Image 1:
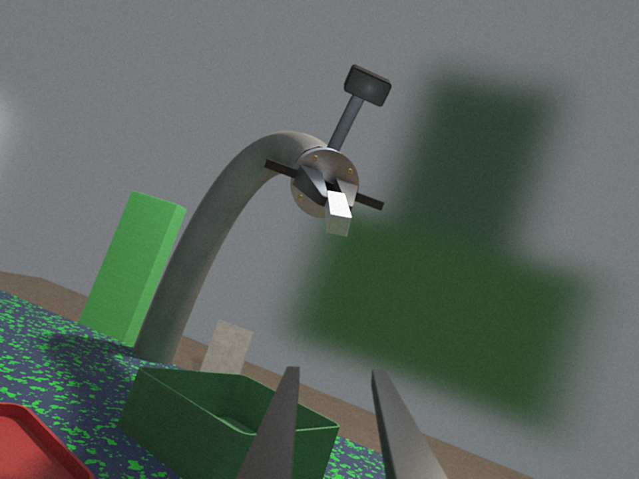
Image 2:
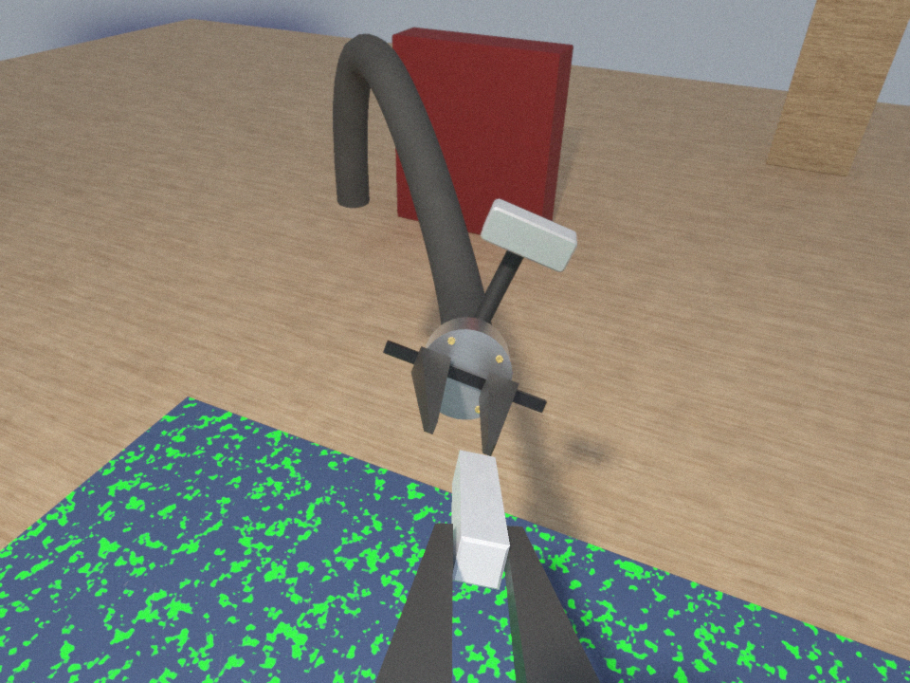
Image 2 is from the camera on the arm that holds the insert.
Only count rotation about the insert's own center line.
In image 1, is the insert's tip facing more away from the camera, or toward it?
toward
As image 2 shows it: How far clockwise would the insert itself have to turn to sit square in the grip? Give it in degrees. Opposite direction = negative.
-10
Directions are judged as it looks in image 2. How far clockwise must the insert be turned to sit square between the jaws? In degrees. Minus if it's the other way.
-10
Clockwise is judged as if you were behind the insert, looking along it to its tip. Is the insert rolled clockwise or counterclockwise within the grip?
clockwise
